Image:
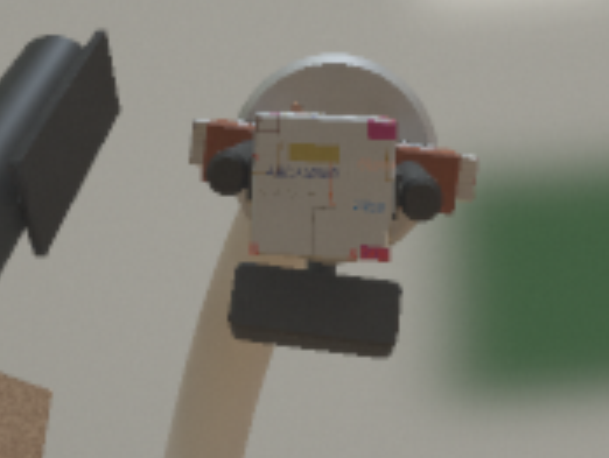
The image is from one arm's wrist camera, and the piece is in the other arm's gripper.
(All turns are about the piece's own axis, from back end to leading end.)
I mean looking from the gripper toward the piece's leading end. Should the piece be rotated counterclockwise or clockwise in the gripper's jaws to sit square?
counterclockwise
